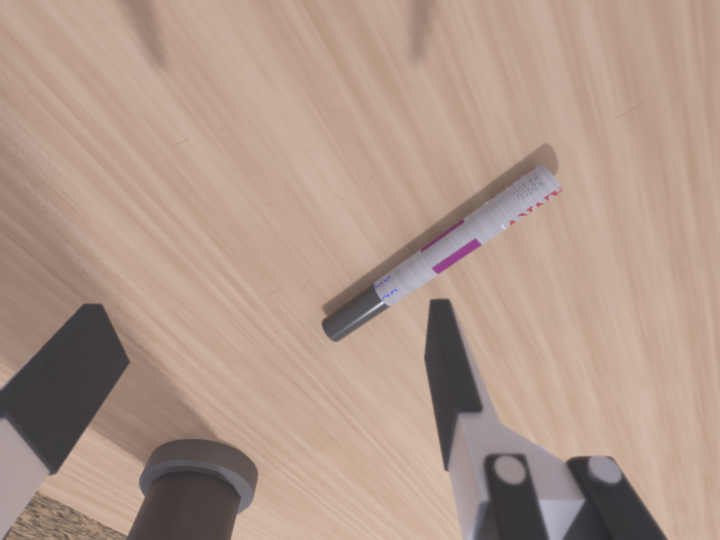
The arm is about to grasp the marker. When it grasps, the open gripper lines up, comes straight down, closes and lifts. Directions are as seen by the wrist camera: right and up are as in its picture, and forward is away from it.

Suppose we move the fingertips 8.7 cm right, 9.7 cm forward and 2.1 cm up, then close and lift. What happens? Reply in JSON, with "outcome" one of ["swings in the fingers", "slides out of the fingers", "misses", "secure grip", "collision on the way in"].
{"outcome": "collision on the way in"}

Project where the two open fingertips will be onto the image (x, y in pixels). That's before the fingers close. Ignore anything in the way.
(394, 265) and (559, 262)

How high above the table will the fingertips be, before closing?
0.6 cm
